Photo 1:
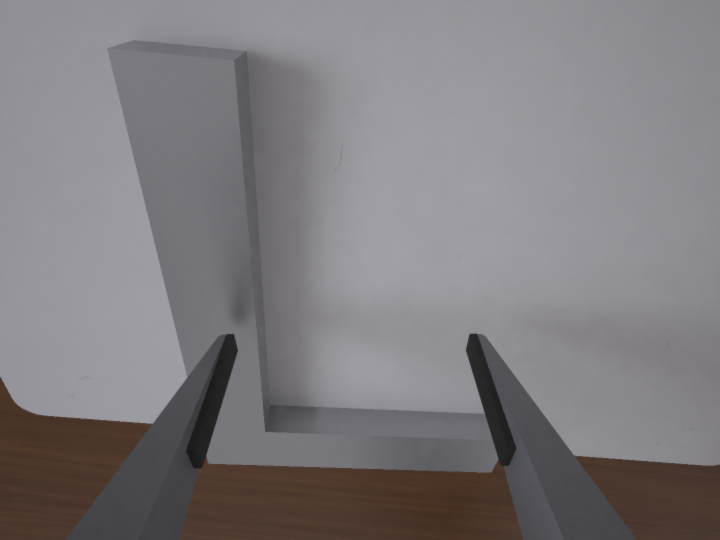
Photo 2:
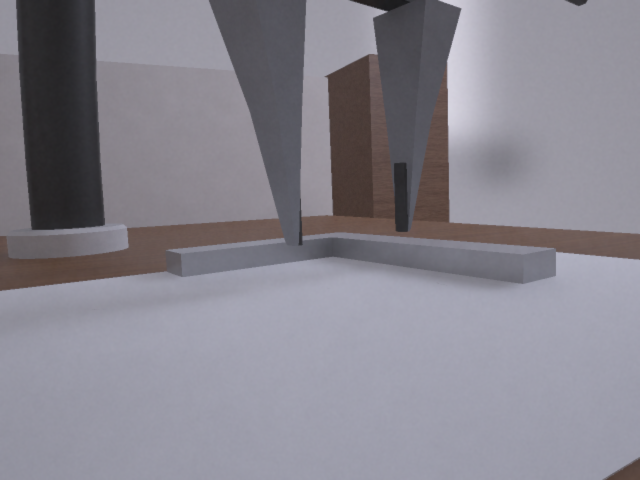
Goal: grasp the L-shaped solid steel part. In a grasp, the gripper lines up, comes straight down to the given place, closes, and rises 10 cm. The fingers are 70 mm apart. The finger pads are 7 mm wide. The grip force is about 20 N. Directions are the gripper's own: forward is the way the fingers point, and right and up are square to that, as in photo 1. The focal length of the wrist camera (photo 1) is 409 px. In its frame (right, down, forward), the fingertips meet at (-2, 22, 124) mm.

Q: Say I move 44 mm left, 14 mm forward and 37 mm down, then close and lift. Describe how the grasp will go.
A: It's held firmly, and lifts cleanly.

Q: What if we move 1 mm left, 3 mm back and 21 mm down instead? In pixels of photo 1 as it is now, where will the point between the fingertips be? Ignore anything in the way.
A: (349, 394)
